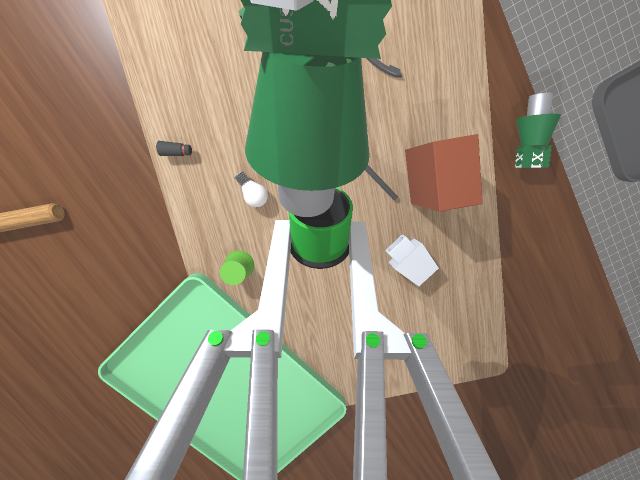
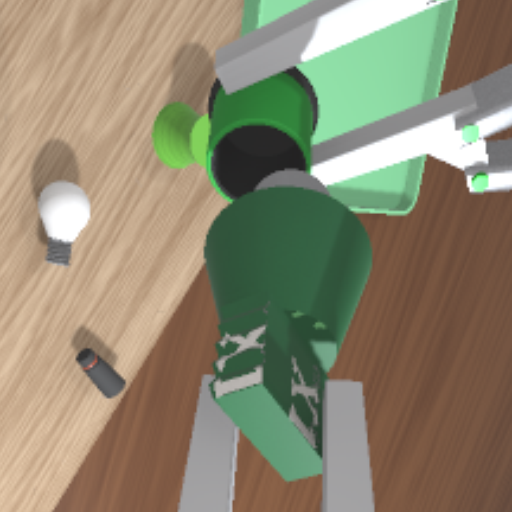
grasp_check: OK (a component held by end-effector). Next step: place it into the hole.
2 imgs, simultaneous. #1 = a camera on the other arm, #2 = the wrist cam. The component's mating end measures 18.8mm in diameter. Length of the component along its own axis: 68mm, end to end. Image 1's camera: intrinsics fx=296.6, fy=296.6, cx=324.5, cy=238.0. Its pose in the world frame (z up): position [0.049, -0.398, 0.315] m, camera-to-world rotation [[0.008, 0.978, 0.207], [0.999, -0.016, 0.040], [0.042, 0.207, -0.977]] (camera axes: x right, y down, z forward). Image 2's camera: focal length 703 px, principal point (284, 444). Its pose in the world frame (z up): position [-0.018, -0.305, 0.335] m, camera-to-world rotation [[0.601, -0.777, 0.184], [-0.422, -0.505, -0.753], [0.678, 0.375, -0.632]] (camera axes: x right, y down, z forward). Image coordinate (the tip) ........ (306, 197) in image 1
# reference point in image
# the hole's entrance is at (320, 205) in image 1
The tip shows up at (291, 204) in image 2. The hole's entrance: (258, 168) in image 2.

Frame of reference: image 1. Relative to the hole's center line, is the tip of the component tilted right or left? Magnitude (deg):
left, 3.5°
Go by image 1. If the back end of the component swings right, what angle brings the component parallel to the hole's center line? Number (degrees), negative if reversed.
-3.5
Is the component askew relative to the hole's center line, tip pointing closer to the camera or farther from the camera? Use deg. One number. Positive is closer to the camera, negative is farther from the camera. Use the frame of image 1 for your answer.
-0.5
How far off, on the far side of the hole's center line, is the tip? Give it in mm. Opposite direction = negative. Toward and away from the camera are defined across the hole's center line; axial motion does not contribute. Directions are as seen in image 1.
-7
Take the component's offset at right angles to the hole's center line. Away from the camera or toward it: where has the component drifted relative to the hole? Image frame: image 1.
Toward it
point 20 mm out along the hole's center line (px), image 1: (321, 162)
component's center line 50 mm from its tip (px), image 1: (313, 28)
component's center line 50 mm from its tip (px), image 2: (280, 363)
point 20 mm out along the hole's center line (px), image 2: (254, 224)
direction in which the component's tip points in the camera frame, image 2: [0.05, -0.80, 0.59]
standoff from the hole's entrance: 10 mm
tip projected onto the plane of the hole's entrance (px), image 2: (292, 176)
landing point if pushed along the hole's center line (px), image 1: (306, 217)
